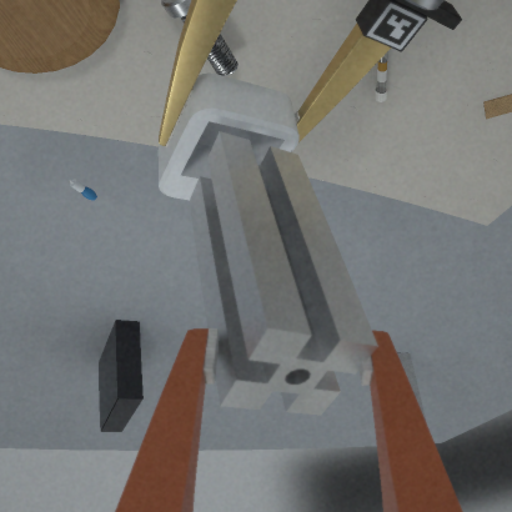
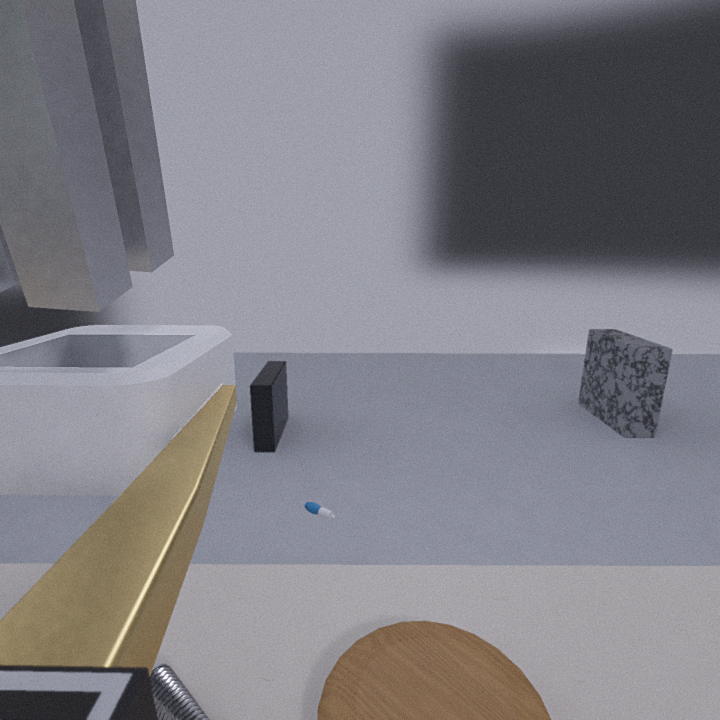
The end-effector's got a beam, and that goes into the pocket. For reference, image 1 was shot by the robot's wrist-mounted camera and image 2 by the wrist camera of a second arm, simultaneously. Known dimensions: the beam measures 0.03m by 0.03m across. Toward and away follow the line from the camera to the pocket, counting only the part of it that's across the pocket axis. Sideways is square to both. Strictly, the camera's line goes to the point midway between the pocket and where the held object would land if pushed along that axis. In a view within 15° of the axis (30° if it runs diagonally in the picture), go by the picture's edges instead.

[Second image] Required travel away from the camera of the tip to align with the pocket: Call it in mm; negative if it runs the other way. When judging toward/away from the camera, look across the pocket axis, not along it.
+5

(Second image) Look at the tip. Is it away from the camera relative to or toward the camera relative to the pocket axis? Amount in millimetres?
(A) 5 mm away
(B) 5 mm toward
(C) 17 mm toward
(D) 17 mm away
B

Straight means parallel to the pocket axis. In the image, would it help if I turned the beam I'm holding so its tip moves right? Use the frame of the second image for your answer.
No

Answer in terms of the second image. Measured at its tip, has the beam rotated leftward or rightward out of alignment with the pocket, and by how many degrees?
Rightward, 5.5°

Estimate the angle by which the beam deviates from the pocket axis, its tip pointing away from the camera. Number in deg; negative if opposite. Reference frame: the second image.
+15.3

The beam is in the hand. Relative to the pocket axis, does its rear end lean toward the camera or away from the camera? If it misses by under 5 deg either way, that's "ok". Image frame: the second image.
toward

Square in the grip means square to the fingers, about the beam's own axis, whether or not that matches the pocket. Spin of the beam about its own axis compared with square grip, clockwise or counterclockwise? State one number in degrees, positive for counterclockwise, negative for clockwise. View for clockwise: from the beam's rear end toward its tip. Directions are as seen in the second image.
-24.6

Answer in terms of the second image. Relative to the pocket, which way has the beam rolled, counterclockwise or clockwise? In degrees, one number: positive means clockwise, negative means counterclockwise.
+0.9

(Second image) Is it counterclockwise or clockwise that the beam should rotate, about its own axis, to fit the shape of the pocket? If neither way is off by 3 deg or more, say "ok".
ok
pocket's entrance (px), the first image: (231, 157)
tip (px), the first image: (242, 177)
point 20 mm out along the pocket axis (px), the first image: (235, 197)
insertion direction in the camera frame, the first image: [-0.14, -0.92, 0.37]
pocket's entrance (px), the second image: (96, 348)
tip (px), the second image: (61, 273)
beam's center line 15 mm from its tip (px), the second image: (37, 187)
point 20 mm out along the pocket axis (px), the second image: (81, 248)
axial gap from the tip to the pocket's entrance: 16 mm
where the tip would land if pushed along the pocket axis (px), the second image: (75, 355)
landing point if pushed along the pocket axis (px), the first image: (239, 146)
